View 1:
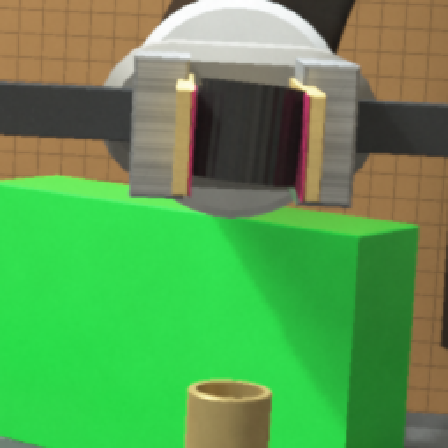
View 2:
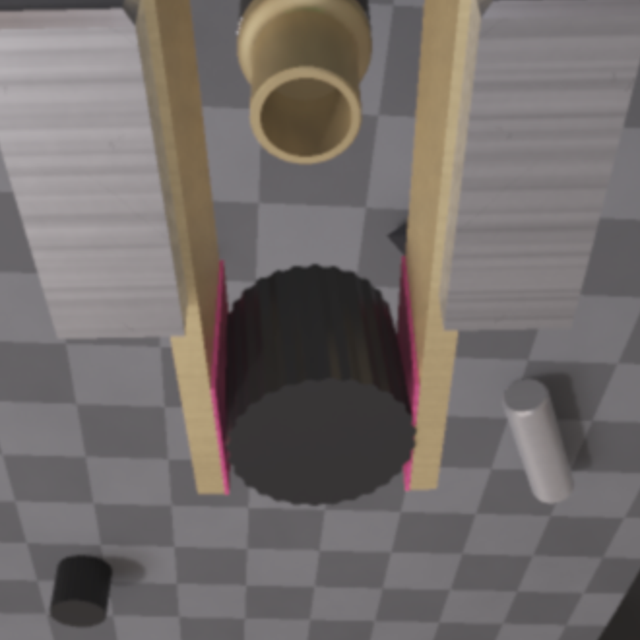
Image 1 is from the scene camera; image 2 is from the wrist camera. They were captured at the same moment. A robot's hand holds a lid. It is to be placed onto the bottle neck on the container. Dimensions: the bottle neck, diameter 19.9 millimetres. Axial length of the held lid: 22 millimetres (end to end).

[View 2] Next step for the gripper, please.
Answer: Swing the lid's rear end 4° to the left and 4° further from the camera, pivoting on its leading end. Move the lid 2.6 mm nearer to the camera. Then guide it straight on.
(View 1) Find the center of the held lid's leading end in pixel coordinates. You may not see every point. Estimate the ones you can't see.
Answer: x=241, y=180
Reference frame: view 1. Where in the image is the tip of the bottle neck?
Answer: x=230, y=389
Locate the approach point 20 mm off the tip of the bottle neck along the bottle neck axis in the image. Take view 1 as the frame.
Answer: x=234, y=306
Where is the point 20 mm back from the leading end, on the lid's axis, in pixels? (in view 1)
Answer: x=252, y=94
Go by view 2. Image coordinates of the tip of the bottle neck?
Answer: x=305, y=118
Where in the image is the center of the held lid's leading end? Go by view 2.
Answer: x=308, y=331
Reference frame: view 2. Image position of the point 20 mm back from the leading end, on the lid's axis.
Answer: x=320, y=432
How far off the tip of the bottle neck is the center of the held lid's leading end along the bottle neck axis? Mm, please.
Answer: 50.0 mm
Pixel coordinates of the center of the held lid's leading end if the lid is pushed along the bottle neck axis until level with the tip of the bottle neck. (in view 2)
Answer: x=305, y=131
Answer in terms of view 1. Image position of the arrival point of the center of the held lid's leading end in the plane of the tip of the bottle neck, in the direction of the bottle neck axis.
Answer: x=229, y=392
